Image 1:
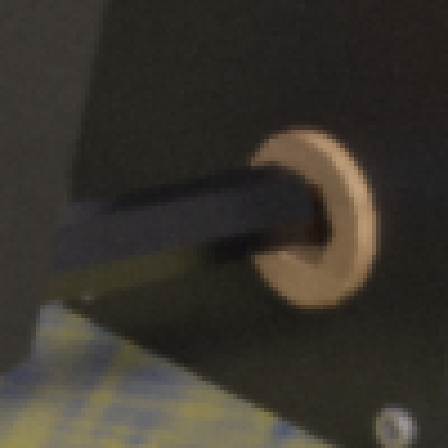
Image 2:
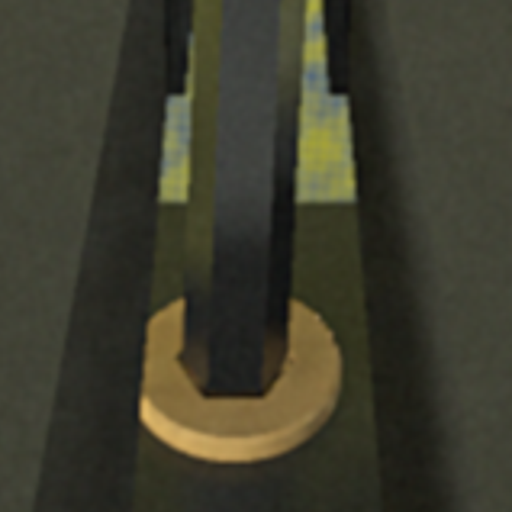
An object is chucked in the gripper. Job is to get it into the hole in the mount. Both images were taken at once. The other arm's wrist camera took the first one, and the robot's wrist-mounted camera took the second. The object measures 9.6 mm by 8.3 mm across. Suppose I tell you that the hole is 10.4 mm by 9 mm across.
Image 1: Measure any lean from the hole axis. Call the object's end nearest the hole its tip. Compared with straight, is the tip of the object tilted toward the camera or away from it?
The tip is tilted 4° toward the camera.
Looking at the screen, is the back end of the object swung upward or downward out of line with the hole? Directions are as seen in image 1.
downward
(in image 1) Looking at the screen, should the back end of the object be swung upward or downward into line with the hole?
upward
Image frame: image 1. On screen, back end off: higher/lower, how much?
Lower, 2°
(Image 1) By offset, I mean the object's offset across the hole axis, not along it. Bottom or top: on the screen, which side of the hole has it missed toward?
top
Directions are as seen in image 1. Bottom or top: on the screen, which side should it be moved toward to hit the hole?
bottom
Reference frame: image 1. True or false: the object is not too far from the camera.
True
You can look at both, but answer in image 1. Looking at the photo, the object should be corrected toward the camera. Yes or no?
No
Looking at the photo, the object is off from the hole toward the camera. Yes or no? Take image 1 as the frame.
Yes
